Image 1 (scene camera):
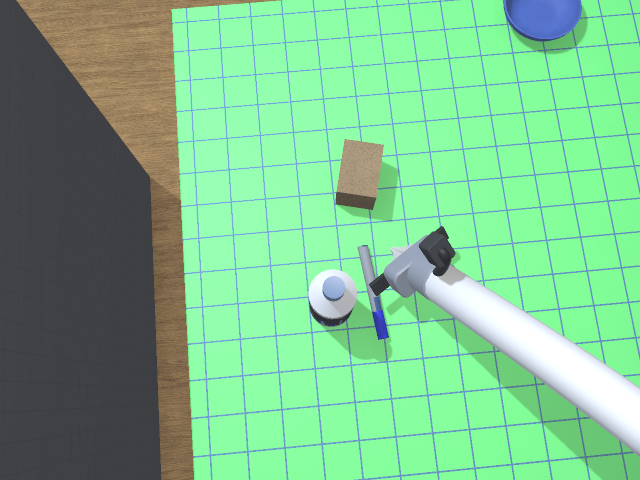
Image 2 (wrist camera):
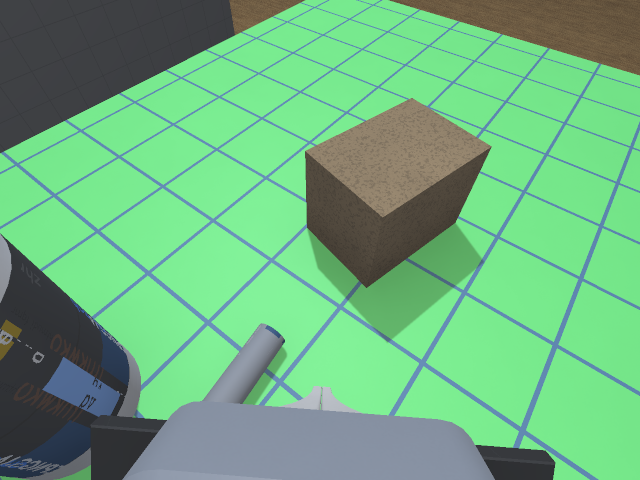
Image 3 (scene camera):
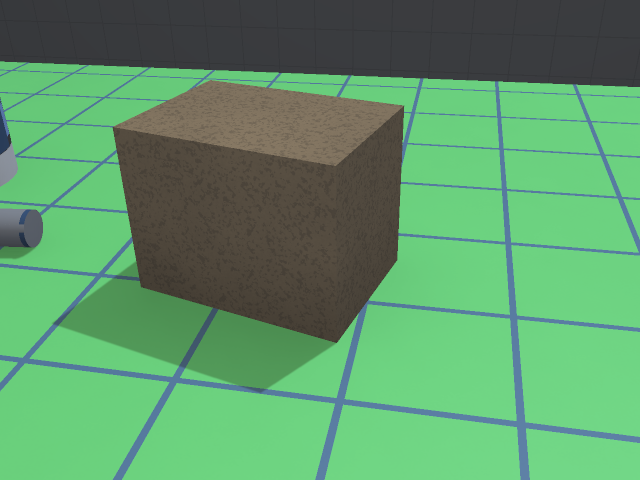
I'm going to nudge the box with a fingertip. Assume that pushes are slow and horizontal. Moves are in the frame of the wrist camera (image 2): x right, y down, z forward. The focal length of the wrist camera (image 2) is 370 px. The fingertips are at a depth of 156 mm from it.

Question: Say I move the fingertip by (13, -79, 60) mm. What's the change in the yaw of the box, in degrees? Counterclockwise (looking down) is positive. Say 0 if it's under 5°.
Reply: -7

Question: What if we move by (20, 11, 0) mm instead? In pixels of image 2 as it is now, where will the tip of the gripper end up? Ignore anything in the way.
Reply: (369, 418)

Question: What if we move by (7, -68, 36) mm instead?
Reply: (335, 233)

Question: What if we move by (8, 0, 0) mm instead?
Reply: (339, 392)

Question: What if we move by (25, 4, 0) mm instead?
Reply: (380, 401)
